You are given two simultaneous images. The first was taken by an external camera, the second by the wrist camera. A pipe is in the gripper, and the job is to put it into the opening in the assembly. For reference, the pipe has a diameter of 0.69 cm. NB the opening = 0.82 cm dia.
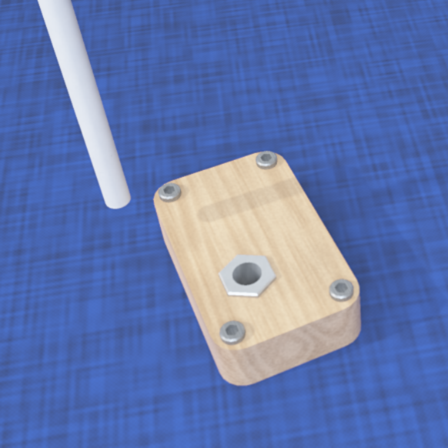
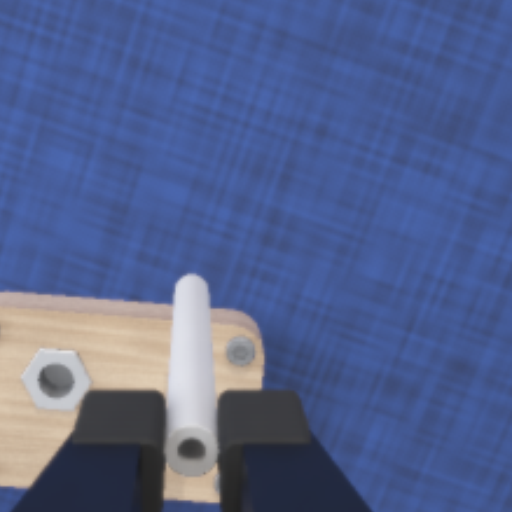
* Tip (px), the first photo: [118, 199]
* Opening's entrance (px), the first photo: [247, 273]
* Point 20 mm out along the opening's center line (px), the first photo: [238, 225]
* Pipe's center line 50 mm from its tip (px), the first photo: [71, 53]
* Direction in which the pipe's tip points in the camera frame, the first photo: [0.03, 0.72, 0.70]
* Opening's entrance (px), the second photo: [56, 381]
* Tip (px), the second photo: [191, 291]
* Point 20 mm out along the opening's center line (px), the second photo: [44, 406]
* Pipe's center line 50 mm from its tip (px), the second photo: [191, 349]
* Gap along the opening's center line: 14.9 mm
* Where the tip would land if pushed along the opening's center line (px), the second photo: [192, 278]
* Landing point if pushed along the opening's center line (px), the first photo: [129, 235]

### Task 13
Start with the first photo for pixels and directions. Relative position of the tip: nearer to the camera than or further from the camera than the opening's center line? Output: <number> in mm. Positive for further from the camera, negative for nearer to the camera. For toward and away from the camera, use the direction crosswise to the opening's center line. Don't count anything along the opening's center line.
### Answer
25.5

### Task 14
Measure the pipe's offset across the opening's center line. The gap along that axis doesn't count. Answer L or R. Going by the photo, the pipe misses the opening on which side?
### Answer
L

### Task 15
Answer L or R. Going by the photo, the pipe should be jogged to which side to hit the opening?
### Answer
R
